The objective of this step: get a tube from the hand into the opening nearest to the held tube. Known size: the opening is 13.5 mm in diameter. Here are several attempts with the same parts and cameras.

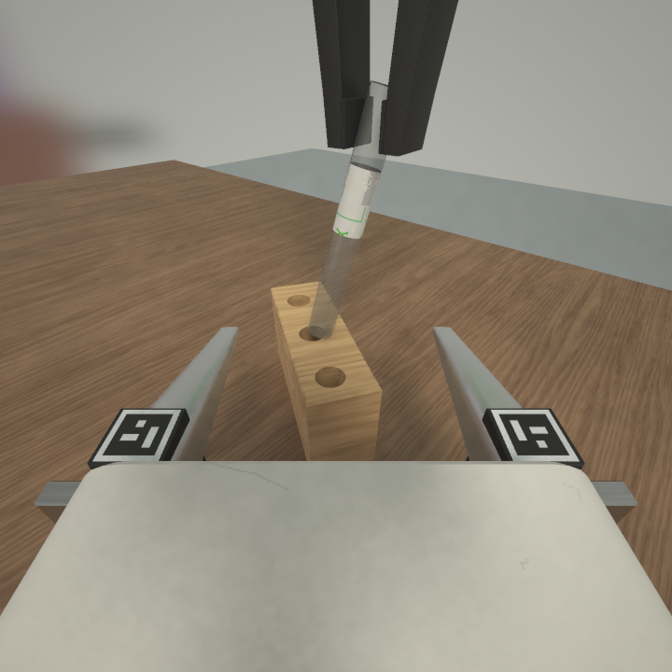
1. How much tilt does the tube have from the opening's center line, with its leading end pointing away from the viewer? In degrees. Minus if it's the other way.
-1
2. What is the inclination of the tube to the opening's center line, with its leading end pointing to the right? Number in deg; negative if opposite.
-14
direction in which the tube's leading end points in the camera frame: [-0.25, 0.80, 0.54]

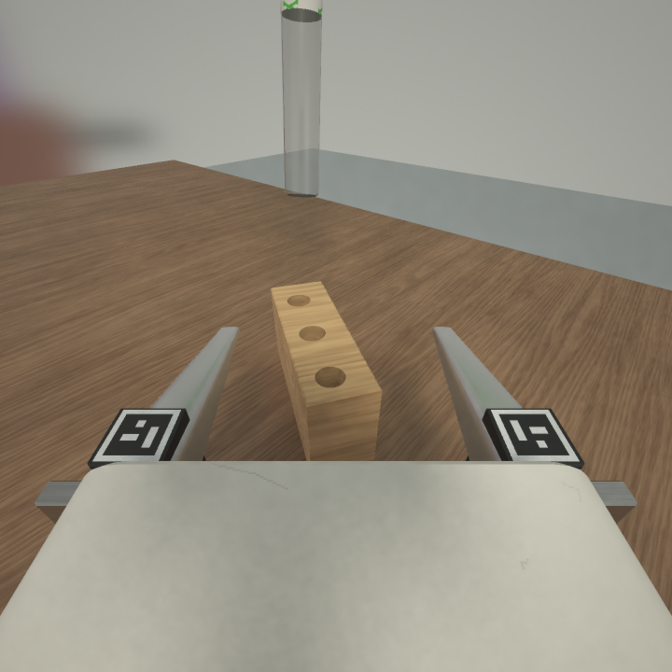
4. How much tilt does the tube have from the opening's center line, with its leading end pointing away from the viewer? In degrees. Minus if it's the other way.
-9
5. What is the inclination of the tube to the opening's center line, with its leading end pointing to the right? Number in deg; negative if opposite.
-3
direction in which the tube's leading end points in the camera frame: [-0.04, 0.88, 0.46]

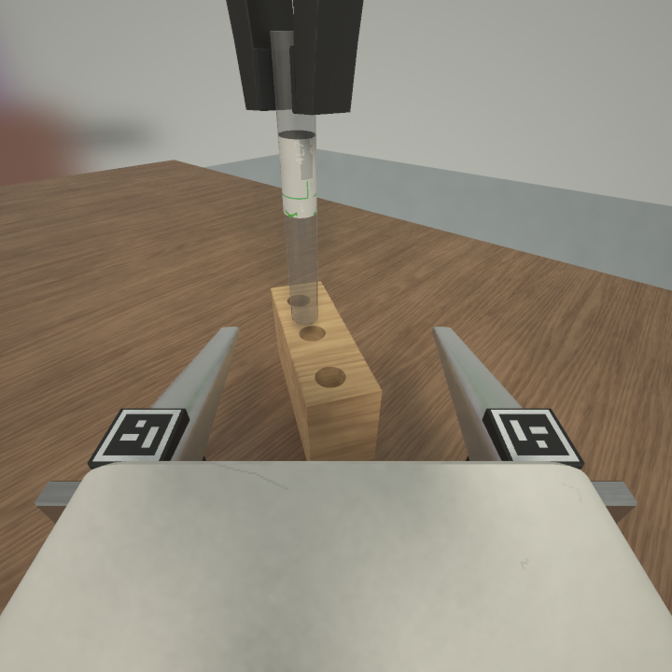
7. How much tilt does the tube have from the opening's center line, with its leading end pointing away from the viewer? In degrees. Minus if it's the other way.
5
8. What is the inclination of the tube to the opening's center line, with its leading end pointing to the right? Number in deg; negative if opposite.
-1
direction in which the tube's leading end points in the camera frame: [-0.02, 0.75, 0.67]

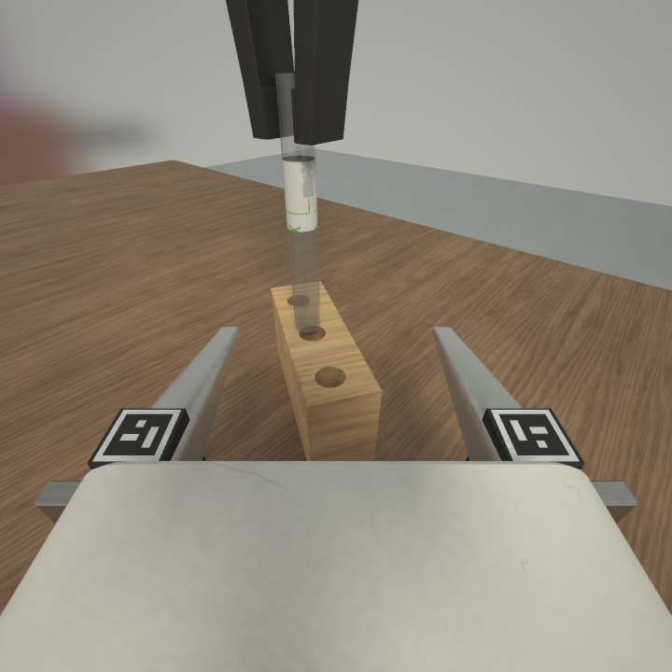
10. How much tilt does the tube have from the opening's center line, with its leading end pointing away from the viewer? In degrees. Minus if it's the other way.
0
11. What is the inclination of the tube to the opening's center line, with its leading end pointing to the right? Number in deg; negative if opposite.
0
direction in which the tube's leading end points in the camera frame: [0.00, 0.80, 0.60]
